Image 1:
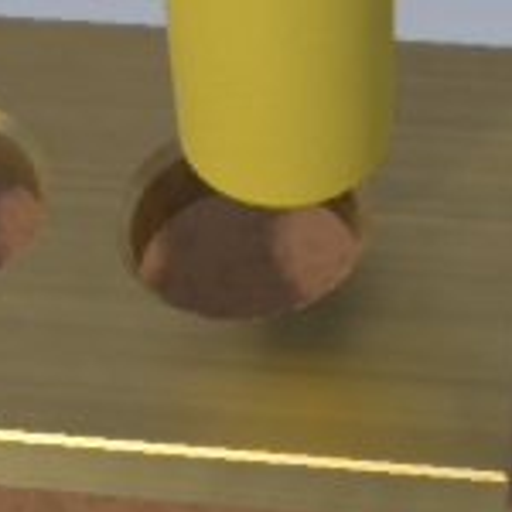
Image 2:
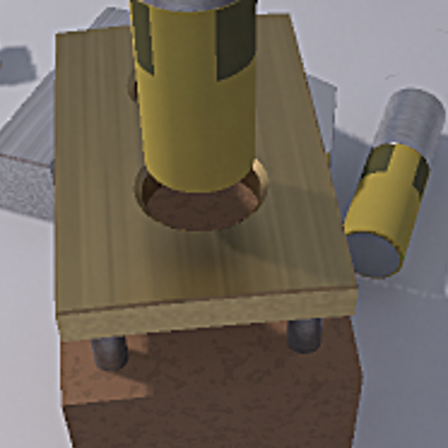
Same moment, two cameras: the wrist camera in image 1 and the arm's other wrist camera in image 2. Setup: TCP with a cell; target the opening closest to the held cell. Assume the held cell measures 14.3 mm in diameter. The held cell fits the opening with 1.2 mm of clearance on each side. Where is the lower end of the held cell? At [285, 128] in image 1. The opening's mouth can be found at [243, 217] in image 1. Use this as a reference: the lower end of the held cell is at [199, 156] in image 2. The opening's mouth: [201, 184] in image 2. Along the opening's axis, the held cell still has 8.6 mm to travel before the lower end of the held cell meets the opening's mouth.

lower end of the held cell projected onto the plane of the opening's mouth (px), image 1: [293, 222]
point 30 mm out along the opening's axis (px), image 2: [190, 7]
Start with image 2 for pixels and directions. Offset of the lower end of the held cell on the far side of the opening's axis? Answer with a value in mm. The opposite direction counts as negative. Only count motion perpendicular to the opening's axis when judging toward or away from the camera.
-4
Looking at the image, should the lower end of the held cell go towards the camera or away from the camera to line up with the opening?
away
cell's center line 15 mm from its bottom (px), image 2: [196, 68]
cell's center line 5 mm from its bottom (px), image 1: [282, 68]
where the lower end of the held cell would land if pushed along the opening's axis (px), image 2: [202, 202]
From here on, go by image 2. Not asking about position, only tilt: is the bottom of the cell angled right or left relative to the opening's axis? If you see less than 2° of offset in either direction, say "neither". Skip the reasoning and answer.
neither
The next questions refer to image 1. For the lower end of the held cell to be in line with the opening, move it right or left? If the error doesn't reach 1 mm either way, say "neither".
left
